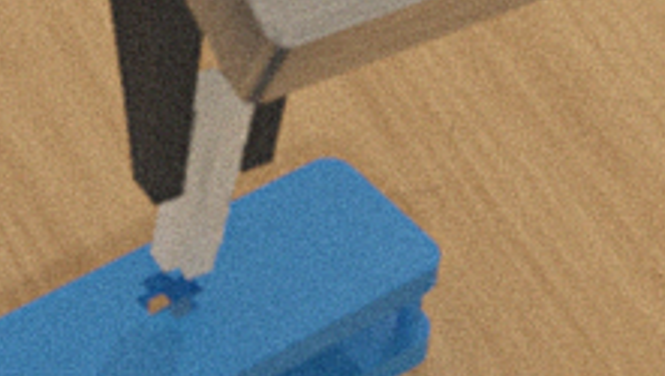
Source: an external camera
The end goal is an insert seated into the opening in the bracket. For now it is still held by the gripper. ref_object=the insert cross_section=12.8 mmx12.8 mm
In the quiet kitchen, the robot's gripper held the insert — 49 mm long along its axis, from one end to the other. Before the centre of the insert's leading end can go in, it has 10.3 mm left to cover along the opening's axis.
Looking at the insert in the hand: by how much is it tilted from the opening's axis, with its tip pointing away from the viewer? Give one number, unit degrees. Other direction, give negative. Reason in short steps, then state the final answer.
If it were straight, the insert would be seen about 44° from end-on
It's seen about 39° from end-on
Its rear end leans 44 - 39 = 5° toward the viewer, so its tip points away from the viewer
So: +5
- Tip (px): (184, 252)
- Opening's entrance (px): (170, 294)
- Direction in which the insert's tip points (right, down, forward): [-0.20, 0.63, 0.75]
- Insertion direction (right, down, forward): [-0.08, 0.71, 0.70]
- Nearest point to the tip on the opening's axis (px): (171, 259)
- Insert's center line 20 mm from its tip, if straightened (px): (186, 182)
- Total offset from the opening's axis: 3.4 mm
